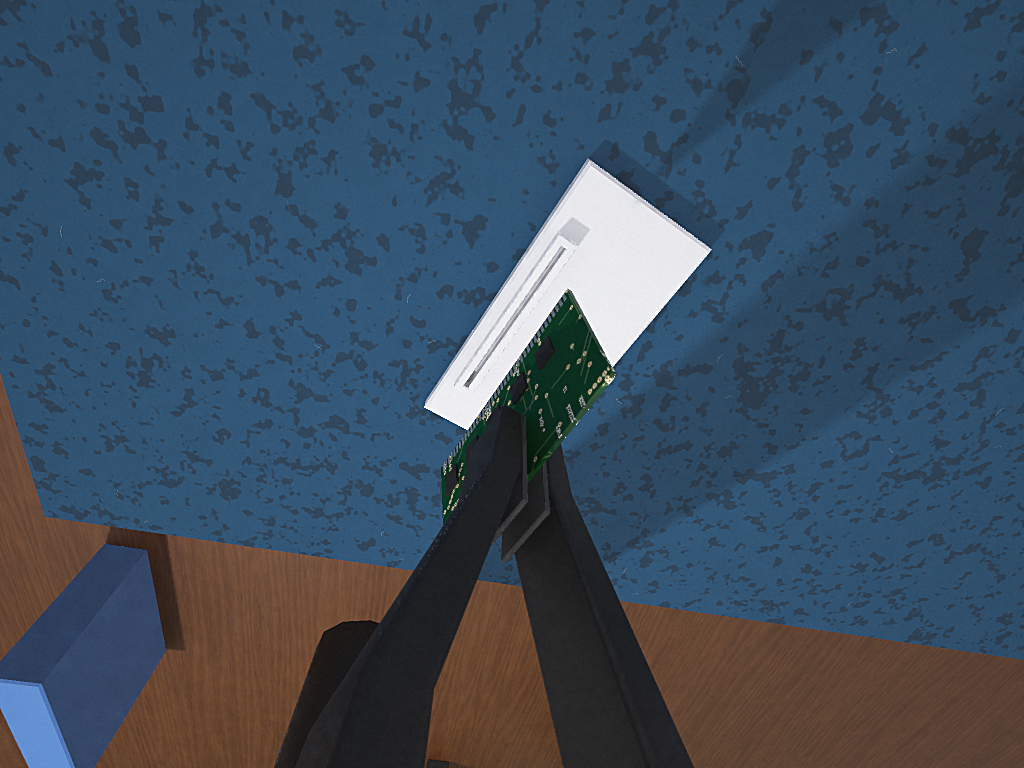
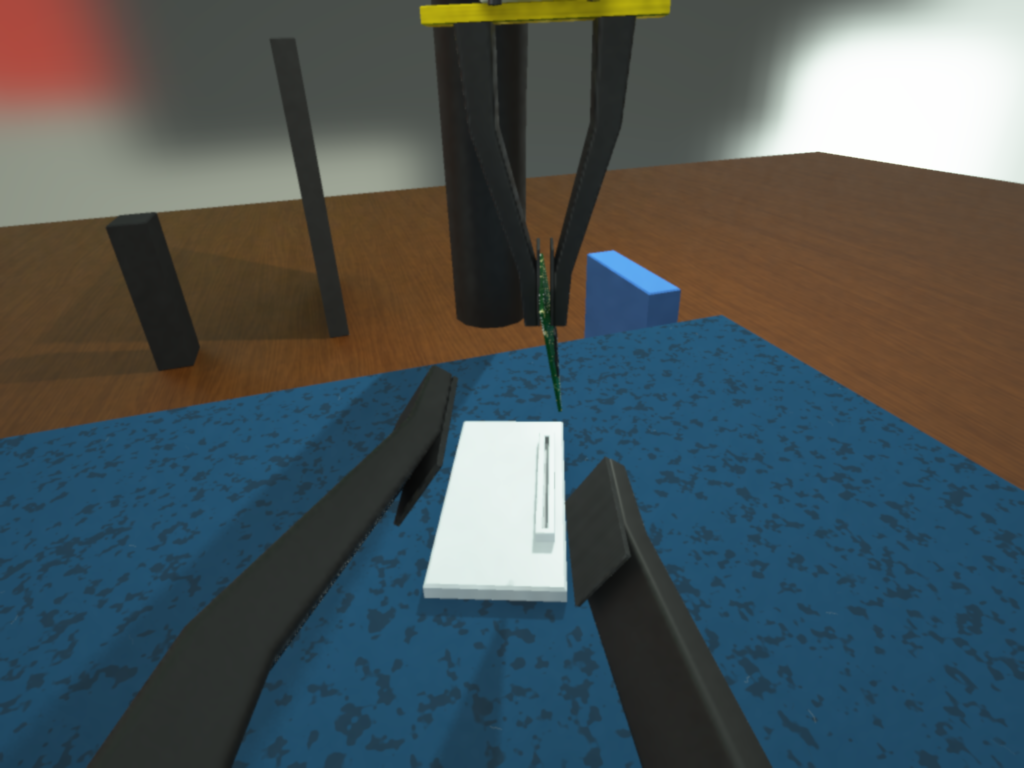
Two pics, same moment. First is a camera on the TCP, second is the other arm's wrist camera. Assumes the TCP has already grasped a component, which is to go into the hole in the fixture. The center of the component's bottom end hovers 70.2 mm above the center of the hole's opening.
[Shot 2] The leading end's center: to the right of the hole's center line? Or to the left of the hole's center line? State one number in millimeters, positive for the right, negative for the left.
+6.1

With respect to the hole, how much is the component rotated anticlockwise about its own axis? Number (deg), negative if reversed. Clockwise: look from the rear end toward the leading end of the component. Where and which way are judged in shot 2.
+1.1

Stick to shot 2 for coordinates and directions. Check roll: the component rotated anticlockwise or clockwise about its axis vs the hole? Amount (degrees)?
1.1° anticlockwise

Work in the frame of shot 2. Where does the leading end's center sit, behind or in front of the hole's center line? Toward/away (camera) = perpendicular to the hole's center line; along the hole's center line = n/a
in front

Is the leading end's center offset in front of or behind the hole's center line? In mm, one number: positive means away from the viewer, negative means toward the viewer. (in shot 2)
-3.8

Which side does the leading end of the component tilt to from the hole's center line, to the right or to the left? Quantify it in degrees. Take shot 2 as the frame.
9.5° right

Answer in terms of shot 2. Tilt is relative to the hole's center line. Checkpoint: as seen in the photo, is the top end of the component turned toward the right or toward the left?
left

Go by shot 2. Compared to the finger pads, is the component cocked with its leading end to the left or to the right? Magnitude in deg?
9.5° right
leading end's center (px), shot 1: (500, 387)
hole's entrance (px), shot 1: (511, 322)
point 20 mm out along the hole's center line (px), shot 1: (510, 341)
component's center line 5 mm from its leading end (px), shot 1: (501, 396)
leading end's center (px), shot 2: (557, 368)
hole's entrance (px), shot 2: (546, 476)
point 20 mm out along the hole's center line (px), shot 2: (545, 447)
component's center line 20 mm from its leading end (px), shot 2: (551, 332)
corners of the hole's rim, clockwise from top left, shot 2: (544, 436), (548, 436), (547, 526), (542, 526)
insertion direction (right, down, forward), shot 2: [0.03, 0.87, 0.48]
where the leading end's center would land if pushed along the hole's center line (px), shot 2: (557, 481)
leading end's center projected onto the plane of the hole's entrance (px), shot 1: (504, 308)

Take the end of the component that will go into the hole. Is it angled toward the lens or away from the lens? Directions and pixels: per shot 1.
Toward the lens

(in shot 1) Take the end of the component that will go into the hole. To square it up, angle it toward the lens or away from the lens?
Away from the lens
